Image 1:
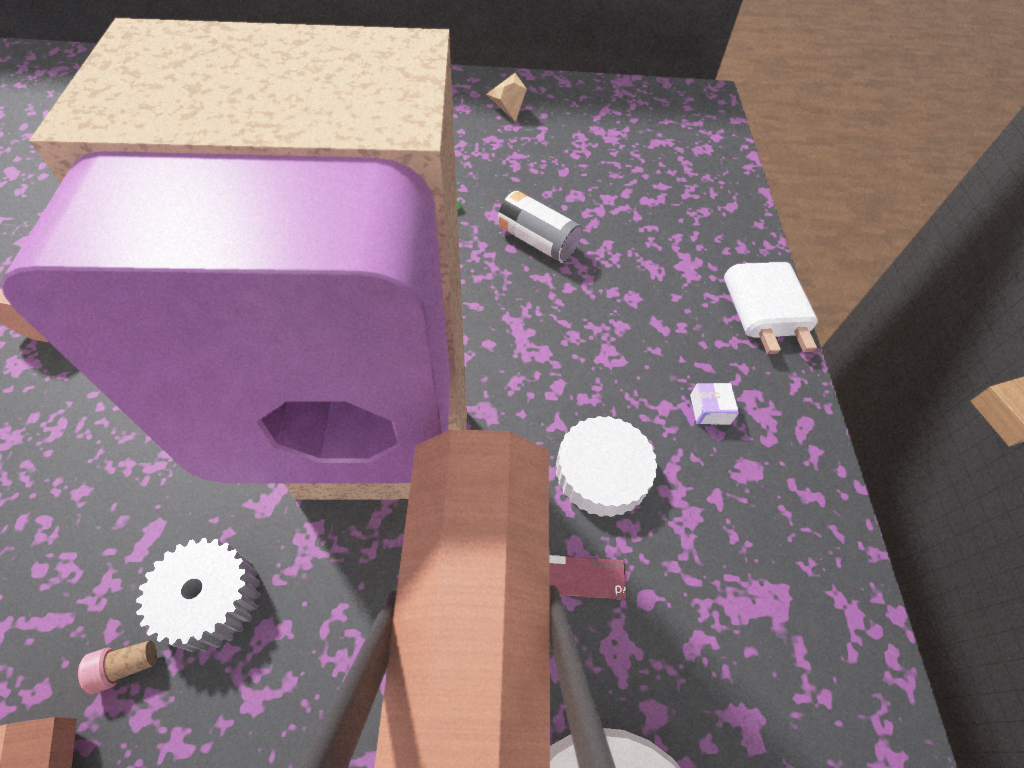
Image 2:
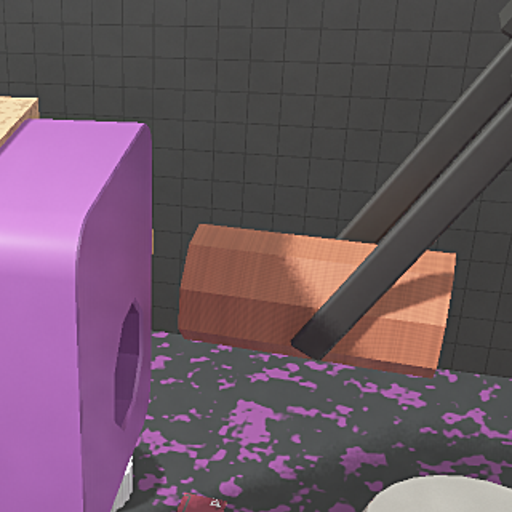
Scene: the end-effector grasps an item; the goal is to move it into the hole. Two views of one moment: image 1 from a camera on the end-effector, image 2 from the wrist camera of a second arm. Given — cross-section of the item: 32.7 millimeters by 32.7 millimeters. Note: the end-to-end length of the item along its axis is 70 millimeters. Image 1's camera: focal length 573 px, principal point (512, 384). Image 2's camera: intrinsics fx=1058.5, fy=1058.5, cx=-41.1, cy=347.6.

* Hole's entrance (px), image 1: (331, 435)
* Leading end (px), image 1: (482, 458)
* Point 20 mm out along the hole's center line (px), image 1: (319, 506)
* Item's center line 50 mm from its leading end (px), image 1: (469, 678)
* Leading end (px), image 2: (191, 282)
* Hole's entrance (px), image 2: (129, 365)
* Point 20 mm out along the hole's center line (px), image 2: (202, 373)
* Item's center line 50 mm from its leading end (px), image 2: (366, 306)
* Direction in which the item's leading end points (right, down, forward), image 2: [-0.92, -0.16, 0.37]
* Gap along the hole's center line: 0.010 m
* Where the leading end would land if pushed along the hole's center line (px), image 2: (159, 279)
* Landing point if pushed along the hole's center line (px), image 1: (483, 424)
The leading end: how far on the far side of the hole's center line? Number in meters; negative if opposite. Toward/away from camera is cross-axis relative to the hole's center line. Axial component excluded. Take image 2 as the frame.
0.032
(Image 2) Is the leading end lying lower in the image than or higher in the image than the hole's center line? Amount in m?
Higher, 0.026 m
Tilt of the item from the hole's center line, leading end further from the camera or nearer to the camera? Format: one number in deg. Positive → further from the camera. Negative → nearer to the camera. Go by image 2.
2
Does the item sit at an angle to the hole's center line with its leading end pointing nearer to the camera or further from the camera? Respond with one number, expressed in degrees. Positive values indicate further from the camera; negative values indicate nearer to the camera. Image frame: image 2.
2
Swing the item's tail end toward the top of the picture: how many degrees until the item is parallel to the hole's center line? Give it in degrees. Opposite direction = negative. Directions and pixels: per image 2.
3
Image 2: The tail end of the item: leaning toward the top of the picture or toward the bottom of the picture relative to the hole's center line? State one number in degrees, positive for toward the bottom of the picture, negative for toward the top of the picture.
3
